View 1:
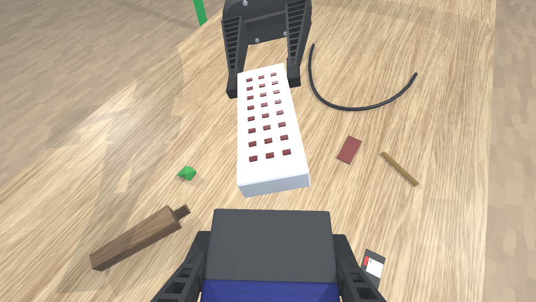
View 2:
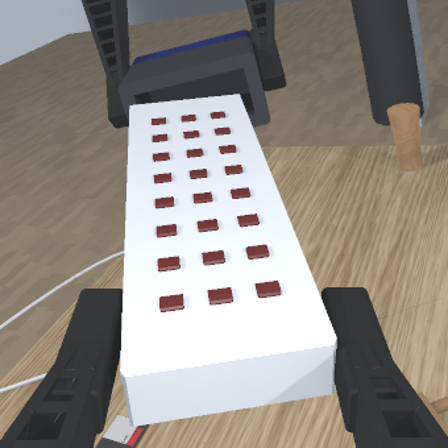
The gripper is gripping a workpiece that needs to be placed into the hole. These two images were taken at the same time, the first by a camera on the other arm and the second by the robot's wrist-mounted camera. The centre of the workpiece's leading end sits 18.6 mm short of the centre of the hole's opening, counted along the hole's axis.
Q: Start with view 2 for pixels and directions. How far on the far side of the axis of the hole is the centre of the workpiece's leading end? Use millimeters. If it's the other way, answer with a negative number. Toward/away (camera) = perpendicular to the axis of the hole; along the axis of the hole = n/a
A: -1.4
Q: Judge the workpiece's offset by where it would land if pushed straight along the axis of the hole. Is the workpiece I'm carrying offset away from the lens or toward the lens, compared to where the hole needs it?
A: It's offset toward the lens.
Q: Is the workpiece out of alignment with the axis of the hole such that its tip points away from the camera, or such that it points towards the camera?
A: towards
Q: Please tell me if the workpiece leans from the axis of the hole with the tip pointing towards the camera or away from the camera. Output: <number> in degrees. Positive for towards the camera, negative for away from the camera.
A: 4.3
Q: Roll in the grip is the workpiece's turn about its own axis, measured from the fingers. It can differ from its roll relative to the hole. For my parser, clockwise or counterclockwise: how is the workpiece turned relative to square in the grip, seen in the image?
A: counterclockwise
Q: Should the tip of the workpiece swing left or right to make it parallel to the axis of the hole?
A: right
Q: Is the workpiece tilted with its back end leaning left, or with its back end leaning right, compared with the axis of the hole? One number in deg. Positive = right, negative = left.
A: 8.5
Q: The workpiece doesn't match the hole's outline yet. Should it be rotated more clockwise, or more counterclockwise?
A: It should be rotated more counterclockwise.
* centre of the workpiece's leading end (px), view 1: [275, 186]
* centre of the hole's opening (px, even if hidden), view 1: [271, 219]
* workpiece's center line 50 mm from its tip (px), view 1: [268, 126]
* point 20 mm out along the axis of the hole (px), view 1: [272, 185]
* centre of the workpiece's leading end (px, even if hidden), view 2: [186, 116]
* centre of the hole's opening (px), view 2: [194, 104]
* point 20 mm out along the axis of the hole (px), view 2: [192, 122]
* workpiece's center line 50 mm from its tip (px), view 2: [199, 191]
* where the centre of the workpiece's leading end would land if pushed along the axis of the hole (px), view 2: [189, 100]
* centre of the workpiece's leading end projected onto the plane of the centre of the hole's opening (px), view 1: [274, 218]
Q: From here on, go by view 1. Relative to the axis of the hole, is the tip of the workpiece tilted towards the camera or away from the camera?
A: towards
